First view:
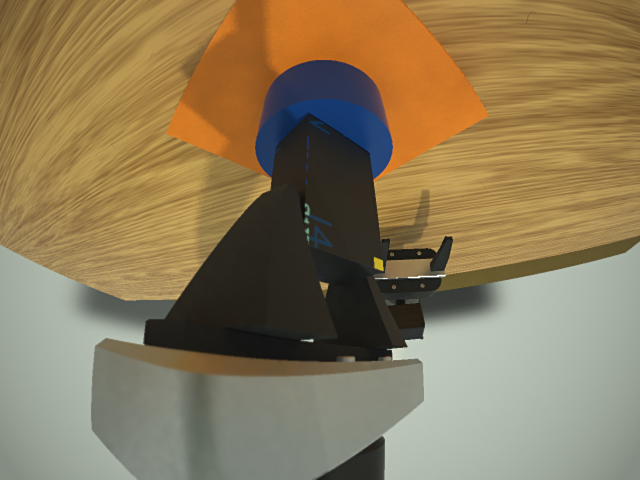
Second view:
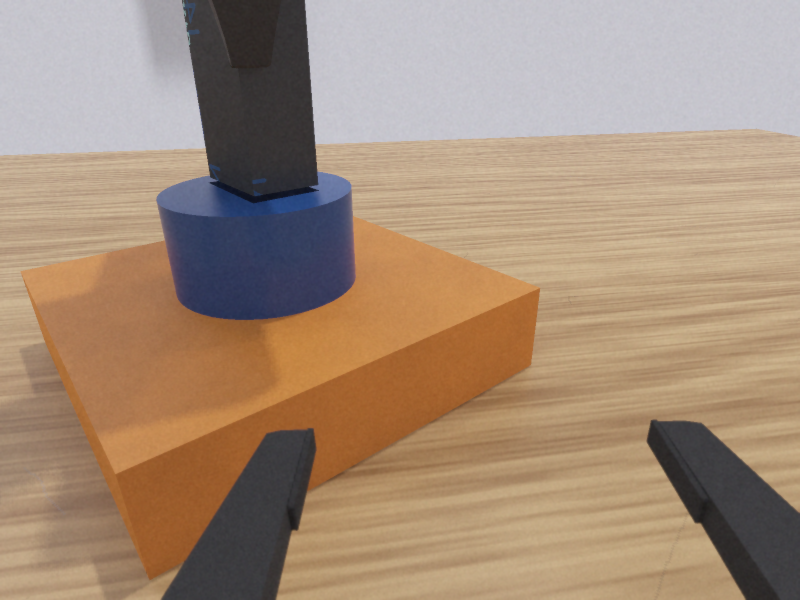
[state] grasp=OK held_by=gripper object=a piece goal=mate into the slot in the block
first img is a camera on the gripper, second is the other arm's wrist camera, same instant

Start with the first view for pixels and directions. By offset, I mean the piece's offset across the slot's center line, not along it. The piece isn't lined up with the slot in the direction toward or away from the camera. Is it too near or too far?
Too near
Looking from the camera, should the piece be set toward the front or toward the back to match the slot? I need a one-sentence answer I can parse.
It should be set toward the back.
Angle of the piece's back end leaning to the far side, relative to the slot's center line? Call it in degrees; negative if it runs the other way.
0
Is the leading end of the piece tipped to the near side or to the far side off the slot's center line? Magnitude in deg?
0°
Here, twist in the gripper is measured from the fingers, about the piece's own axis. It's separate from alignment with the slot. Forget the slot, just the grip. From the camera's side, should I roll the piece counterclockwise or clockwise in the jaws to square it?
clockwise
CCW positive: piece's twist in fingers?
+19°
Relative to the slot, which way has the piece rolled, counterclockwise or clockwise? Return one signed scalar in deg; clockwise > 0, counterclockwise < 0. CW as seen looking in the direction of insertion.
0
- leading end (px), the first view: [323, 149]
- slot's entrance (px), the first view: [324, 148]
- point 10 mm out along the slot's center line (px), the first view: [324, 163]
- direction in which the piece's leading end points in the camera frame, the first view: [0.00, -0.90, 0.44]
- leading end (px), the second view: [262, 181]
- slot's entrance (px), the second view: [262, 186]
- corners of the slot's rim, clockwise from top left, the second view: [208, 182], [269, 172], [319, 190], [253, 203]
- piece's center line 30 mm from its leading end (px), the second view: [252, 96]
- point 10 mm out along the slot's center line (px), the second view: [258, 159]
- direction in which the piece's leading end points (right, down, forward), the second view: [0.01, 0.90, 0.43]
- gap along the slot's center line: 2 mm
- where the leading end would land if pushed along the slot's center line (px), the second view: [263, 185]
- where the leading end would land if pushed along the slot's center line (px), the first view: [323, 146]
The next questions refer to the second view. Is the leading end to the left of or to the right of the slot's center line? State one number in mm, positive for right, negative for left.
0
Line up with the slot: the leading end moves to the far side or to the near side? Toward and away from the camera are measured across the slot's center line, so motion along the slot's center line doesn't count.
near side
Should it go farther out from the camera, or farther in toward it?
Farther in toward the camera, 2 mm.
